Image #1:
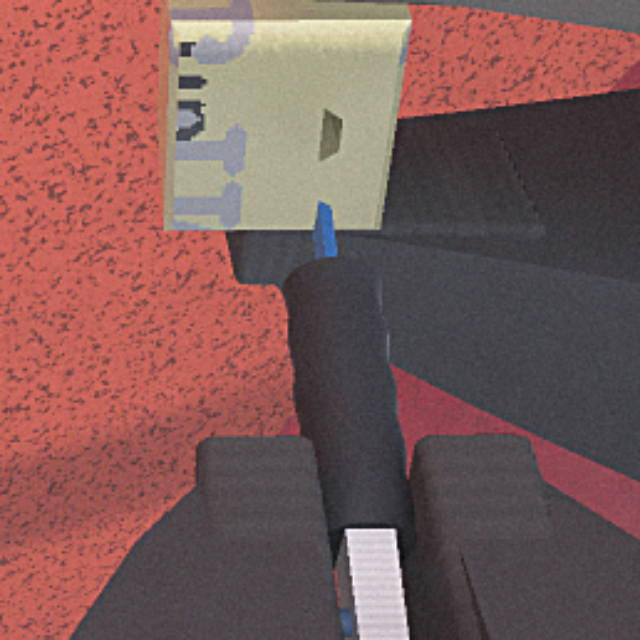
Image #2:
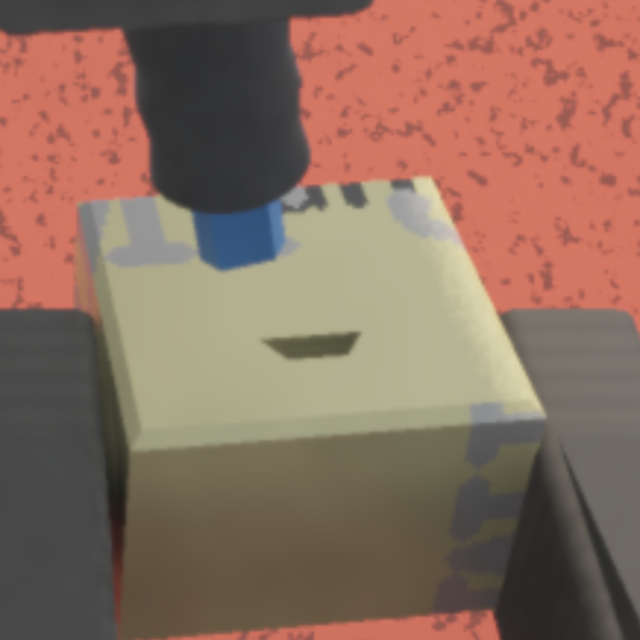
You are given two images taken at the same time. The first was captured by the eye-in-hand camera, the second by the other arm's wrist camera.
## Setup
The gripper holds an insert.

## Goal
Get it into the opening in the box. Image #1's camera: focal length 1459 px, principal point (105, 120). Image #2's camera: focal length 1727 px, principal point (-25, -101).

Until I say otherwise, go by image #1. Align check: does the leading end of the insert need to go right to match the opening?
yes

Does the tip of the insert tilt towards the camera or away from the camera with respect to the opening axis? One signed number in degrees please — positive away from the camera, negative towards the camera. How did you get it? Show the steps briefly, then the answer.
If it were straight, the insert would be seen about 42° from end-on
It's seen about 53° from end-on
Its rear end leans 53 - 42 = 11° away from the camera, so its tip points towards the camera
Answer: -11

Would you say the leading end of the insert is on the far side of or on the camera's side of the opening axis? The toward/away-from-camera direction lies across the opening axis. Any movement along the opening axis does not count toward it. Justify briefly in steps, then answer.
Image #1: tip at (322, 217), opening at (330, 135)
Image #2: tip at (245, 259), opening at (314, 346)
Let g be the gap along the axis, d the offset away from image #1's camera, and s the offset to the right in image #1
s ≈ -2.1 mm
In image #1 it looks 6.4 mm out along the axis: 0.62 g + 0.78 d + 0.01 s = 6.4
In image #2 it looks 3.8 mm out along the axis: 0.7 g - 0.4 d - 0.59 s = 3.8
Solving: g = 5.8 mm, d = 3.7 mm
Answer: far side

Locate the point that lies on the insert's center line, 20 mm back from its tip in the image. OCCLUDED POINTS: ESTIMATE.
(349, 432)

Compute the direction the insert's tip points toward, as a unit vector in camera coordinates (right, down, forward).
[0.00, -0.75, 0.67]

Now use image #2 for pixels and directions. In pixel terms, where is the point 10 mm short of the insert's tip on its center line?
(222, 117)

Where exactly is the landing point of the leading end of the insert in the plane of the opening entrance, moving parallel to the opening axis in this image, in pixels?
(237, 337)

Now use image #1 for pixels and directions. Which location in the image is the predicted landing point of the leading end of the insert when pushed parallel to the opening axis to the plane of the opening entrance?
(313, 173)

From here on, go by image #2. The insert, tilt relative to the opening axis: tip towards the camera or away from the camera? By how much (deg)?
3° away

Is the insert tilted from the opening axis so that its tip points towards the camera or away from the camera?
away

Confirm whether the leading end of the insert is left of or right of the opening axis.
left

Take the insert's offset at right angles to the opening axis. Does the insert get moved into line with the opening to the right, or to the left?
right
